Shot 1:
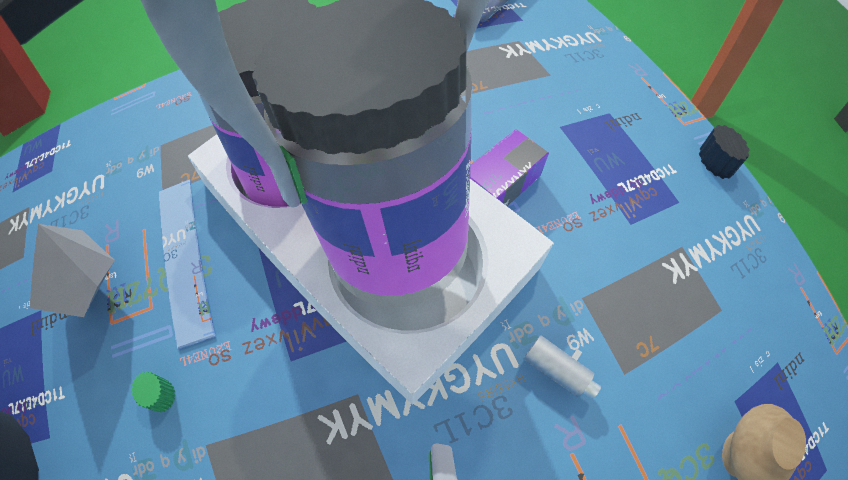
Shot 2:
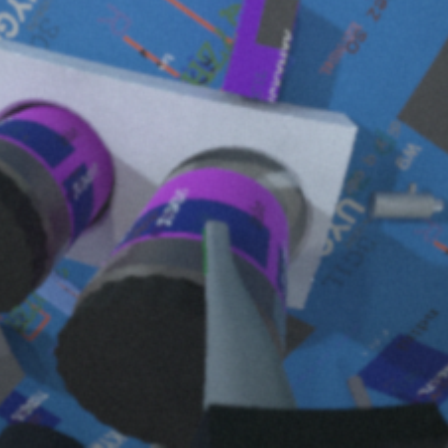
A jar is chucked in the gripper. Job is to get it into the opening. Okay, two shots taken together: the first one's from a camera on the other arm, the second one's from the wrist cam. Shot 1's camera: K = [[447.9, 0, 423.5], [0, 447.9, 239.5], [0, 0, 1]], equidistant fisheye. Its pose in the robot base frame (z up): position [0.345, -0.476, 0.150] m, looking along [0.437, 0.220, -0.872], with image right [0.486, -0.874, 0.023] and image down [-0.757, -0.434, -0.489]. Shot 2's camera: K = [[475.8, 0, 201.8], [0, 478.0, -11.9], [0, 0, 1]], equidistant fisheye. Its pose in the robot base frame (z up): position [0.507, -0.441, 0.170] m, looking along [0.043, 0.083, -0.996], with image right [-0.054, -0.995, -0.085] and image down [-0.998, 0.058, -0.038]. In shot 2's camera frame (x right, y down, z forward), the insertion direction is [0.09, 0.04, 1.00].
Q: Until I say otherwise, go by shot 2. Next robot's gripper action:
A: Swing the jar's back end 5.3° right, pivoting on its leading end. Shift the jar 5 mm right. Then push it straight in.
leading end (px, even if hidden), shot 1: x=398, y=245
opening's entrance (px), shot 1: x=408, y=256
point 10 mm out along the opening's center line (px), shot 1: x=407, y=244
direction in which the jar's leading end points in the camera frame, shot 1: [0.06, 0.52, 0.85]
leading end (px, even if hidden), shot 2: x=219, y=221
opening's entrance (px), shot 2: x=232, y=220
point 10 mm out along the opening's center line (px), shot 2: x=232, y=231
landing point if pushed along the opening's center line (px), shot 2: x=220, y=218
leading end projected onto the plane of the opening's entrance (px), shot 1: x=398, y=248
